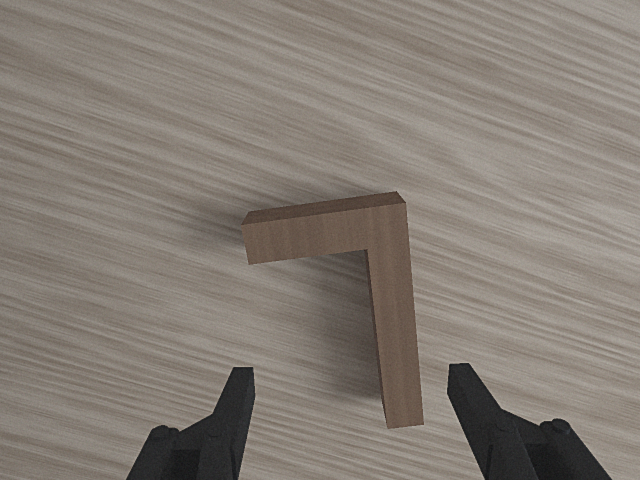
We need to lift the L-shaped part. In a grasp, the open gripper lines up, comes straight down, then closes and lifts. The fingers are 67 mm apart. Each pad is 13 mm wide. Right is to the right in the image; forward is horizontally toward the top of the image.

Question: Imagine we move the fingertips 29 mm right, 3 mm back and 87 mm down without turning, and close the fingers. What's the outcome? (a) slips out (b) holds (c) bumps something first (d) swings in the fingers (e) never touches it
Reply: b
